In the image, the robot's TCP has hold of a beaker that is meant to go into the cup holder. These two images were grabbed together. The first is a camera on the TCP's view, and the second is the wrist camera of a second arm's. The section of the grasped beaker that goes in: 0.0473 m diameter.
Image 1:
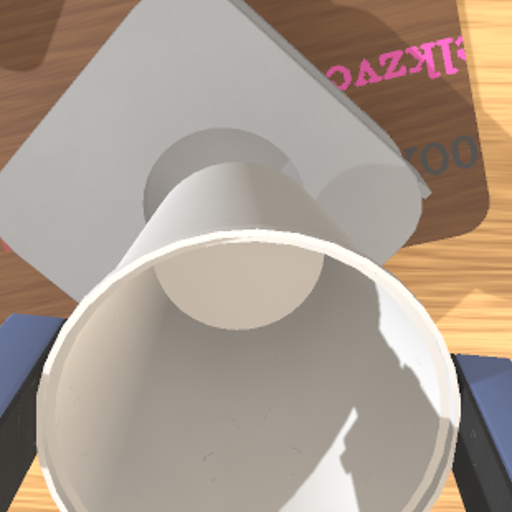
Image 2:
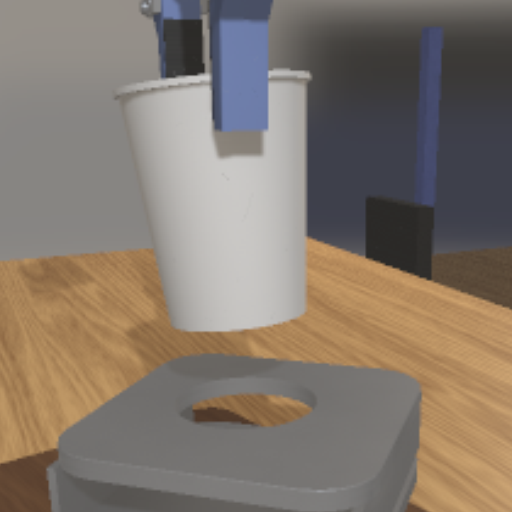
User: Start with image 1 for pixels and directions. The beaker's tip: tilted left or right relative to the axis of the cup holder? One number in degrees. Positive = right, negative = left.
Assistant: -5
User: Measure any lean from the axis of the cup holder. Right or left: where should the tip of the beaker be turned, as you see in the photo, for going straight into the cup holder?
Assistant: right
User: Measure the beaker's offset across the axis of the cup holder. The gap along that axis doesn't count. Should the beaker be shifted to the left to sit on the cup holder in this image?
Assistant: Yes
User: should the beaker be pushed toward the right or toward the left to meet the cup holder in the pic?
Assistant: toward the left
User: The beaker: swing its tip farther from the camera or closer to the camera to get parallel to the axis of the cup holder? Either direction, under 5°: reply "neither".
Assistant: neither
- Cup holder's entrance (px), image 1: (224, 208)
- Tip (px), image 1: (238, 249)
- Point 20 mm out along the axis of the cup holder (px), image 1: (218, 232)
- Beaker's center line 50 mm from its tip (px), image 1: (244, 342)
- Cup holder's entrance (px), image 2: (245, 401)
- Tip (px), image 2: (238, 316)
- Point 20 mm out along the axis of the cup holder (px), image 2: (244, 346)
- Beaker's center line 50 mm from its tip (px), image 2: (222, 168)
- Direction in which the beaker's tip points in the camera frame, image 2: [0.09, 0.96, 0.26]
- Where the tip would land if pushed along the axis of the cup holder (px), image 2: (241, 394)
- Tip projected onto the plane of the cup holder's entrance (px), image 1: (245, 210)
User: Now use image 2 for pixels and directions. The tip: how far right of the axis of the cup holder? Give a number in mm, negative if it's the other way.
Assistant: -1.5
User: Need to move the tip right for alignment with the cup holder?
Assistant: Yes
